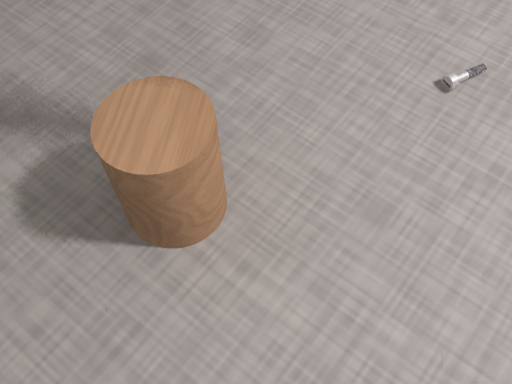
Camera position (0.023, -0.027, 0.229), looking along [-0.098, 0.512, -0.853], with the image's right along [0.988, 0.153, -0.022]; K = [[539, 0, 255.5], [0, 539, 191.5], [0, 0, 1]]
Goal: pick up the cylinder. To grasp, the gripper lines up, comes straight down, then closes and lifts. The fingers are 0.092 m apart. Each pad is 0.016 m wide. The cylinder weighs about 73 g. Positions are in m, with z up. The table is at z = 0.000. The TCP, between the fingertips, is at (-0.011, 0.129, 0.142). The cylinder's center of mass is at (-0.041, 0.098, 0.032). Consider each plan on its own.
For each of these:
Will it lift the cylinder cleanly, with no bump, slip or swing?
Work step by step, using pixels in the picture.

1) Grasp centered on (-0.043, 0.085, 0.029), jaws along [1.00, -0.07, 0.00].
Open fingertips: (58, 177) and (259, 214)
Their height above the table: 0.029 m
Way in: clear.
The fingers overlap it by 0.034 m from their tips.
Width at the pads: 0.047 m
Once gripped, the pads press on it about 15° from head-on.
Weight: about 73 g
Center of mass: (166, 167), 0.014 m horizontally from the middle of where it's gripped
The pads can hold that.
Answer: Yes.

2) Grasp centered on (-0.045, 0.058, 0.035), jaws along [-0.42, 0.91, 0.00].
Open fingertips: (114, 155) and (152, 356)
Their height above the table: 0.035 m
Way in: a finger hits the cylinder at (95, 111).
Answer: No.

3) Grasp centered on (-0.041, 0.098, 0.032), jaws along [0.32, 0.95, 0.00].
Open fingertips: (106, 251) and (218, 96)
Their height above the table: 0.032 m
Way in: clear.
The fingers overlap it by 0.031 m from their tips.
Width at the pads: 0.048 m
Once gripped, the pads press on it head-on.
Weight: about 73 g
Center of mass: (166, 167), 0.001 m horizontally from the middle of where it's gripped
The pads can hold that.
Answer: Yes.

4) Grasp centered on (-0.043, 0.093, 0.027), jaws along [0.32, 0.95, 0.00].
Open fingertips: (100, 267) and (212, 110)
Their height above the table: 0.027 m
Way in: clear.
The fingers overlap it by 0.036 m from their tips.
Width at the pads: 0.048 m
Once gripped, the pads press on it head-on.
Weight: about 73 g
Center of mass: (166, 167), 0.000 m horizontally from the middle of where it's gripped
The pads can hold that.
Answer: Yes.

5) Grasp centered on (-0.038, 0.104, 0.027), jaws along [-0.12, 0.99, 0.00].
Open fingertips: (165, 256) and (186, 88)
Their height above the table: 0.027 m
Way in: clear.
The fingers overlap it by 0.037 m from their tips.
Width at the pads: 0.049 m
Once gripped, the pads press on it head-on.
Weight: about 73 g
Center of mass: (166, 167), 0.004 m horizontally from the middle of where it's gripped
The pads can hold that.
Answer: Yes.

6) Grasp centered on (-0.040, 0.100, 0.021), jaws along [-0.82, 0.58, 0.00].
Open fingertips: (111, 124) and (244, 239)
Their height above the table: 0.021 m
Way in: clear.
The fingers overlap it by 0.042 m from their tips.
Width at the pads: 0.048 m
Once gripped, the pads press on it head-on.
Weight: about 73 g
Center of mass: (166, 167), 0.002 m horizontally from the middle of where it's gripped
The pads can hold that.
Answer: Yes.

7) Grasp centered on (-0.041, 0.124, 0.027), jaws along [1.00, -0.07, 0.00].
Open fingertips: (91, 113) and (277, 143)
Their height above the table: 0.027 m
Way in: clear.
The fingers overlap it by 0.036 m from their tips.
They only catch its edge, so the first finger pushes it aside.
Answer: No.

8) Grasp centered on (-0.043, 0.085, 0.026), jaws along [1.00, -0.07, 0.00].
Open fingertips: (61, 180) and (260, 217)
Their height above the table: 0.026 m
Way in: clear.
The fingers overlap it by 0.037 m from their tips.
Width at the pads: 0.047 m
Once gripped, the pads press on it about 15° from head-on.
Weight: about 73 g
Center of mass: (166, 167), 0.013 m horizontally from the middle of where it's gripped
The pads can hold that.
Answer: Yes.
